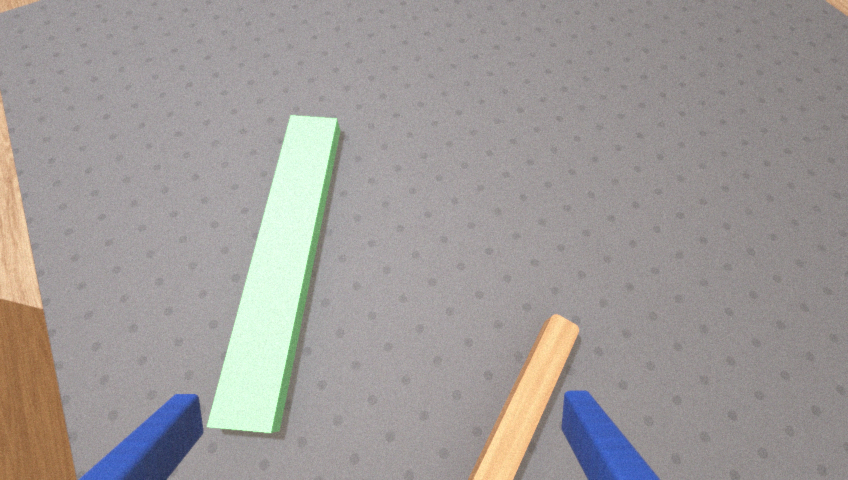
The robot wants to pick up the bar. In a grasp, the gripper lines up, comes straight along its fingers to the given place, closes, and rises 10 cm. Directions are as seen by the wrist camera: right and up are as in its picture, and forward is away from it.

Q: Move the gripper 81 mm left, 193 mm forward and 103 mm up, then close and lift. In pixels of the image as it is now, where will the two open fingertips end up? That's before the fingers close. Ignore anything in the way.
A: (240, 162) and (364, 162)

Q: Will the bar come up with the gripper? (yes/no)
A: yes
